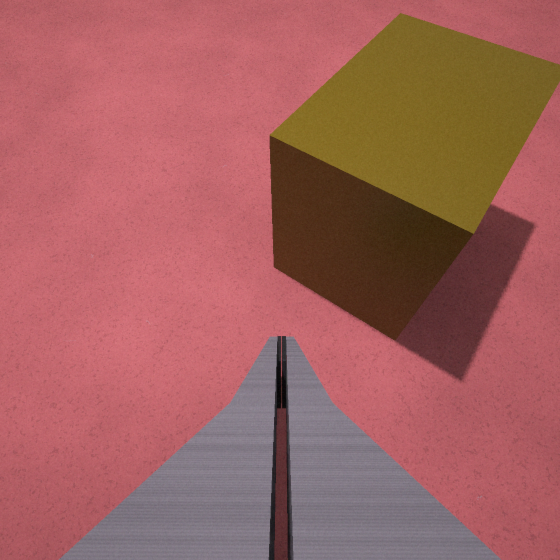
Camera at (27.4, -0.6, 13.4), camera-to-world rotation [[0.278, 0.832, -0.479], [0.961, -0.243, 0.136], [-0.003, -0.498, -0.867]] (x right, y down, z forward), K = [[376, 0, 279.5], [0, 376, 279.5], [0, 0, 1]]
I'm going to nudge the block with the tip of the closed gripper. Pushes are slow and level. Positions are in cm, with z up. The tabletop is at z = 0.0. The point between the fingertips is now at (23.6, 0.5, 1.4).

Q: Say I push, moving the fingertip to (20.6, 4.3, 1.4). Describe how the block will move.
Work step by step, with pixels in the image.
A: The push goes from (281, 358) to (355, 258).
In the image, it goes mostly up.
The center of mass is at (397, 182). Projected to the push's height, it's at (384, 217).
The push's line passes through the center of mass.
Pushing up, through the center of mass, slides it with almost no turn.
Answer: It slides along with almost no turn.
